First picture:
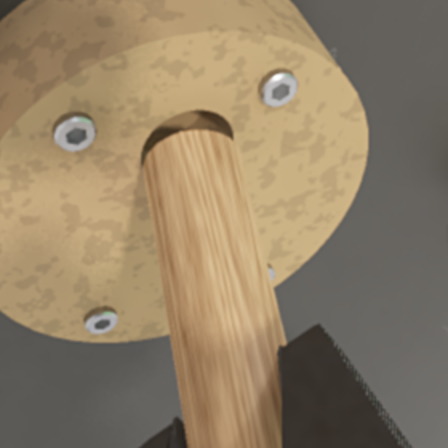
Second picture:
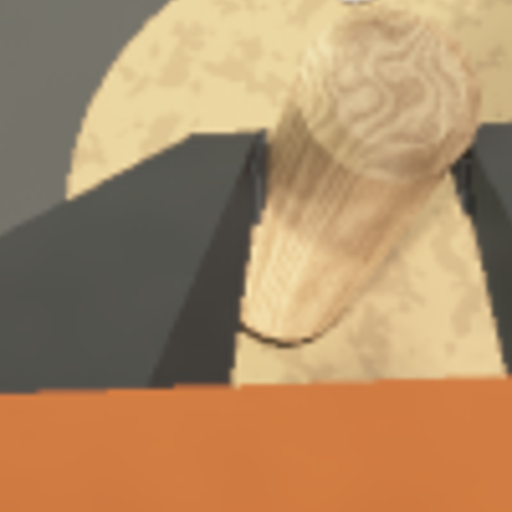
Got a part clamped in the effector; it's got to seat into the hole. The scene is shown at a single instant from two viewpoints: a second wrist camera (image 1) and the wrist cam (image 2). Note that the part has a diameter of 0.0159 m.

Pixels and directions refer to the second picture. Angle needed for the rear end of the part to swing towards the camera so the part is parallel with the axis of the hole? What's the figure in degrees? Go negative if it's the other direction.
-3
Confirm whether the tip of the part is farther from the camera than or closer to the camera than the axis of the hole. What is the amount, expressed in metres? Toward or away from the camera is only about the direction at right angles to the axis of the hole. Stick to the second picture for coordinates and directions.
0.0000 m
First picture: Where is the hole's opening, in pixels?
x=187, y=149
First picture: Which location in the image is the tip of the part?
x=190, y=154
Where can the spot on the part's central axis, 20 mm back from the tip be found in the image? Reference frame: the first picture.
x=210, y=255
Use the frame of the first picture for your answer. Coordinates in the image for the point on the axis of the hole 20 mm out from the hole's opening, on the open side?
x=231, y=235
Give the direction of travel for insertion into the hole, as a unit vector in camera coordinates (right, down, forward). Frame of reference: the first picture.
[-0.36, -0.73, 0.57]
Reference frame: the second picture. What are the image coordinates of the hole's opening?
x=286, y=281
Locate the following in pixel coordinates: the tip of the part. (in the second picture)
x=285, y=278
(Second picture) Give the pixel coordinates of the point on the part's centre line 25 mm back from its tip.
x=320, y=216
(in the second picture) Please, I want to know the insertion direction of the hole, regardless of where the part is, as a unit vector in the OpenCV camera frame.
[0.01, 0.42, 0.91]
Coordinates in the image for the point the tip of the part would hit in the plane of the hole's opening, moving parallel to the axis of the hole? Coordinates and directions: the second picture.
x=286, y=281
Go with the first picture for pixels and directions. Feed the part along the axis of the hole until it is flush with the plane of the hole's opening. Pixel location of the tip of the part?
x=187, y=149
